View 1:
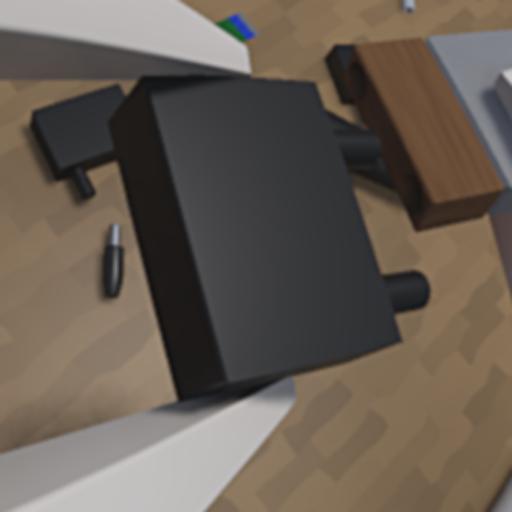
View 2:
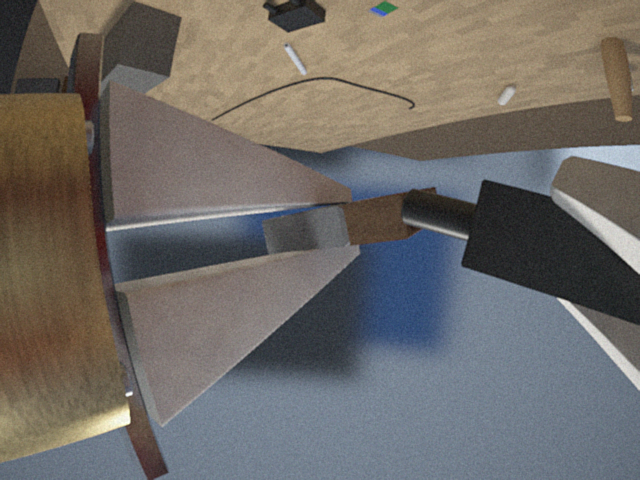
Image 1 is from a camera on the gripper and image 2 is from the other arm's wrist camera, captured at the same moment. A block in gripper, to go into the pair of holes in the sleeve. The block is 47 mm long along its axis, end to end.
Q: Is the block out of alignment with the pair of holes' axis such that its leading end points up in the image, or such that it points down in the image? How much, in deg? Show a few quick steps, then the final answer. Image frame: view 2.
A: Leading end at (426, 210)
30 mm back along its center line: (554, 247)
If it were straight, that would be at (557, 191)
The difference has a component of 54.2 px down in the image
At about 4.85 px/mm, that's 54.2 / 4.85 = 11.2 mm
Its rear end leans asin(11.2 / 30) = 22° that way, so its leading end points up in the image
=> Up, 22°
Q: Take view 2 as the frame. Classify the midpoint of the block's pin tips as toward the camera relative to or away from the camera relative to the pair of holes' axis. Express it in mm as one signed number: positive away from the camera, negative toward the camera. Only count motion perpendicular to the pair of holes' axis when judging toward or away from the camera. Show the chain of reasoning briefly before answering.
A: View 2: leading end at (426, 210), pair of holes at (424, 208)
View 1: leading end at (393, 217), pair of holes at (384, 135)
Let g be the gap along the axis, d the offset away from view 2's camera, and s the offset downward in view 2
s ≈ 0.7 mm
In view 2 it looks 0.4 mm out along the axis: 0.96 g + 0.27 d = 0.4
In view 1 it looks 14.4 mm across the axis (down is positive): -0.88 d - 0.48 s = 14.4
Solving: g = 5.1 mm, d = -16.7 mm
=> -16.7
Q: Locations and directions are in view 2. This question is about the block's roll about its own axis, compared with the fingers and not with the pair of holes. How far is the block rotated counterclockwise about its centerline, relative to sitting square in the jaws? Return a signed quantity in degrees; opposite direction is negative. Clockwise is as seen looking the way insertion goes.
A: +18
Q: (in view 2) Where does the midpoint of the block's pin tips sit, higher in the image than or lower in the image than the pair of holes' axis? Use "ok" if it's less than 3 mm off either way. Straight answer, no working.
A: ok
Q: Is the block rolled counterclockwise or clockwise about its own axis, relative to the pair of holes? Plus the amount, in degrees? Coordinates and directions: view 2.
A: Clockwise, 11°
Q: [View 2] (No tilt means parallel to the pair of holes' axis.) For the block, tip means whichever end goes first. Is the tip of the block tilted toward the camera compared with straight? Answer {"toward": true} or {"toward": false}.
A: {"toward": false}
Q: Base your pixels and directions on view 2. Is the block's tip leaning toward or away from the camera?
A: It's leaning away from the camera.
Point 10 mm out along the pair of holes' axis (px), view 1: (335, 143)
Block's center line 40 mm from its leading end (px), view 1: (199, 232)
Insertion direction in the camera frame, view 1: [0.96, -0.21, 0.17]
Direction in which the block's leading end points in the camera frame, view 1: [0.85, -0.10, 0.52]
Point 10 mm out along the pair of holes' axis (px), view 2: (459, 202)
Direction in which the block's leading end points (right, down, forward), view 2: [-0.80, -0.27, 0.54]
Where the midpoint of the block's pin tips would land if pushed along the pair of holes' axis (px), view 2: (406, 213)
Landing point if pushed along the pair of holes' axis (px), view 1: (418, 212)
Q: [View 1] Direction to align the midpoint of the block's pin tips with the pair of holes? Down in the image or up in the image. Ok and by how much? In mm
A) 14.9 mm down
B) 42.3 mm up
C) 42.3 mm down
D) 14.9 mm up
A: D
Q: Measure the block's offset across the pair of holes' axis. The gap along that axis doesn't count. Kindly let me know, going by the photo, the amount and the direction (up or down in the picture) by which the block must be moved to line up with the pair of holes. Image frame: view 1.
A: Up, 14.9 mm
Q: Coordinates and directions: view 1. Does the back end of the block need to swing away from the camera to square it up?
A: Yes
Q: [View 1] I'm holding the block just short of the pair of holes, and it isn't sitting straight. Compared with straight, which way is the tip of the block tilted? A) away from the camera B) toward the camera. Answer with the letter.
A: A
